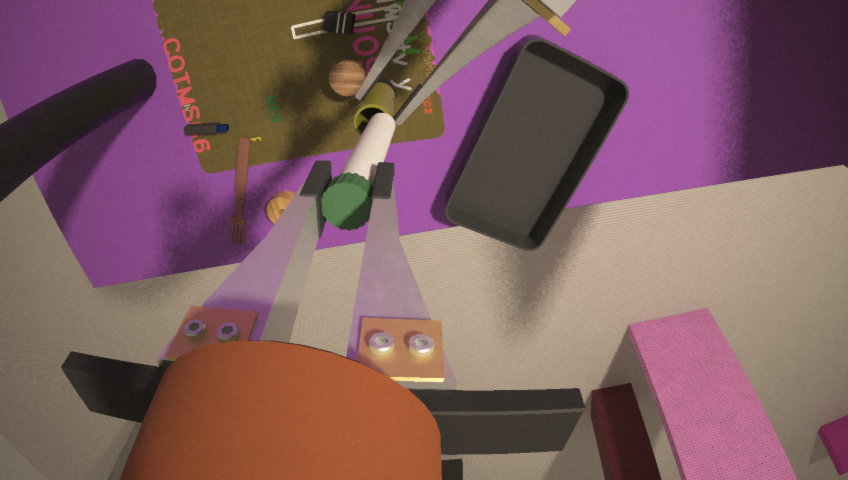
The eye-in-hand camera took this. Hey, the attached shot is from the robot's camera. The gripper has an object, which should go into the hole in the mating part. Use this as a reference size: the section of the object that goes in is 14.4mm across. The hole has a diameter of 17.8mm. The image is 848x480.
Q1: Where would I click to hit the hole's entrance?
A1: (372, 122)
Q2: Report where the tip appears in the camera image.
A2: (382, 125)
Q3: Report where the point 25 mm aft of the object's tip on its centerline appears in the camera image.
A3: (376, 138)
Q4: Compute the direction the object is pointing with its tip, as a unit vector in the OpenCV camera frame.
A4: [0.03, -0.49, 0.87]
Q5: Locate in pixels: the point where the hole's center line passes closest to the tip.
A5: (371, 124)
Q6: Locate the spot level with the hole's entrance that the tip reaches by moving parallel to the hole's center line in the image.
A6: (382, 123)
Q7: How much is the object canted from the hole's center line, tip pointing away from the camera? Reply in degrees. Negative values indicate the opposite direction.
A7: 4
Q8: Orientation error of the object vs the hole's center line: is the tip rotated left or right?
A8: right
